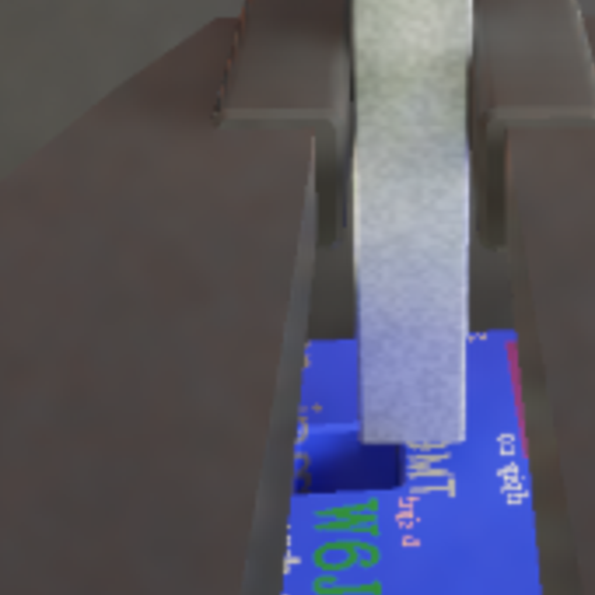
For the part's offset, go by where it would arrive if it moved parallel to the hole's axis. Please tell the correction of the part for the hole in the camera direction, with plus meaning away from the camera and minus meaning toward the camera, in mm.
-1.5 mm
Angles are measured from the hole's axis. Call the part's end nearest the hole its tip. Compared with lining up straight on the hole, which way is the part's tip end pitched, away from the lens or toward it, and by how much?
Away from the lens, 17°
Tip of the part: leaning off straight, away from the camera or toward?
Away
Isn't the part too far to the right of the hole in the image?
Yes
